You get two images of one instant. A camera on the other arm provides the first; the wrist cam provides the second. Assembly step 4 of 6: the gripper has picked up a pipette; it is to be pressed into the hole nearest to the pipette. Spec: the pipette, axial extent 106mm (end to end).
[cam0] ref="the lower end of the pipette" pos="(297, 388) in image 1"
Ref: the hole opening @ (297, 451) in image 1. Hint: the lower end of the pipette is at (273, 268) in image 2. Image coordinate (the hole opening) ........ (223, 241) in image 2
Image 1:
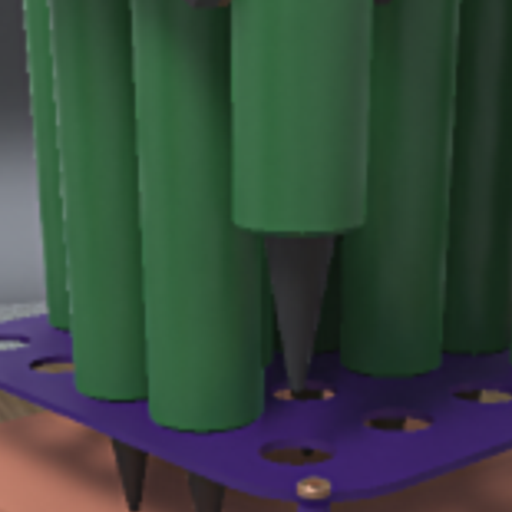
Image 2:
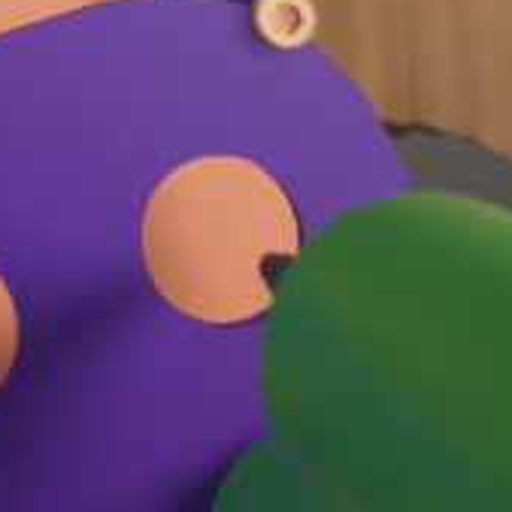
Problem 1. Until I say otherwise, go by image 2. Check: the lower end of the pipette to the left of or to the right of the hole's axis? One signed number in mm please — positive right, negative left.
0
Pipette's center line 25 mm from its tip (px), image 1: (299, 236)
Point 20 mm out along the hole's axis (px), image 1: (297, 336)
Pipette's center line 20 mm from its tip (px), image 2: (384, 342)
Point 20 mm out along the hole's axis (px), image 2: (316, 303)
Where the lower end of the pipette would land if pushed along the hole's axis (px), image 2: (225, 236)
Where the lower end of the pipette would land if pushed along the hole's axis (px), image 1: (297, 451)
